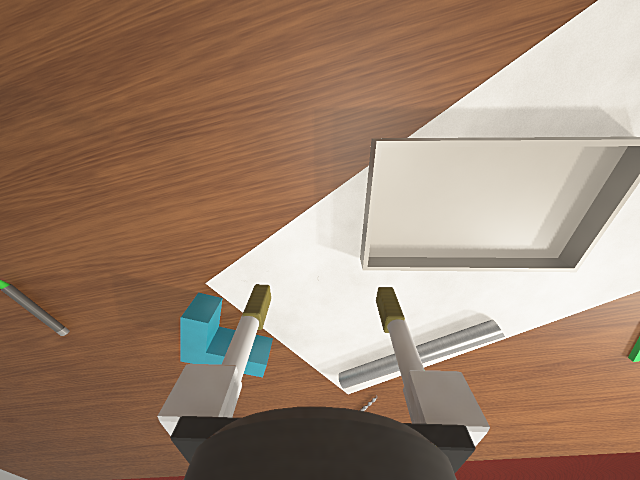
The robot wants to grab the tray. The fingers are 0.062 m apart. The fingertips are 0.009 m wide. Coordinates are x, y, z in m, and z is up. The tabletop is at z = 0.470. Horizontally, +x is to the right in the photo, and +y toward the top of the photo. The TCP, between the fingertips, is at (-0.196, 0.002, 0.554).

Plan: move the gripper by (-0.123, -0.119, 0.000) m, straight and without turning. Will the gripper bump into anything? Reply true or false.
false

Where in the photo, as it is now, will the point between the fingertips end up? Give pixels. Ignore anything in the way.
(180, 393)

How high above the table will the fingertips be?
0.084 m

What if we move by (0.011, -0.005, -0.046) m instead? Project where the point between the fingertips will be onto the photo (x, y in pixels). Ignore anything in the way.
(337, 256)

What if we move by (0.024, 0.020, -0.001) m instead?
(367, 264)

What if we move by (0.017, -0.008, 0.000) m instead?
(352, 303)

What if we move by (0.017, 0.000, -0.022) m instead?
(349, 270)

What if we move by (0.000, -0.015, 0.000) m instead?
(323, 310)

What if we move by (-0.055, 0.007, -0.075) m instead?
(261, 225)

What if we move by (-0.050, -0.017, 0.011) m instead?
(237, 326)

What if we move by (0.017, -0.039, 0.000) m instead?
(347, 337)
